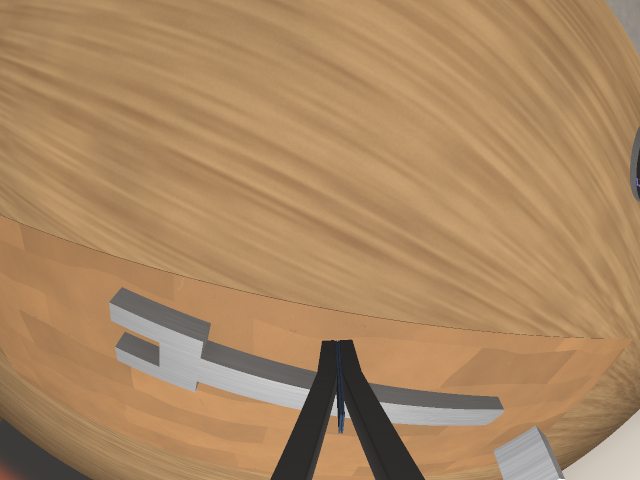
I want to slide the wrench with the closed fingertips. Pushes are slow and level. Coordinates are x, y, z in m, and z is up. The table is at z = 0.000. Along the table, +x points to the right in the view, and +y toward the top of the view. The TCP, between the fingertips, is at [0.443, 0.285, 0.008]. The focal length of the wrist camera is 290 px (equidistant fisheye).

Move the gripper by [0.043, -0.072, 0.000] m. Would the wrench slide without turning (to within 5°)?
No.

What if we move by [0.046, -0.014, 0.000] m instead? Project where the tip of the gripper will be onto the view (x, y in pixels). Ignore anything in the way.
[429, 365]
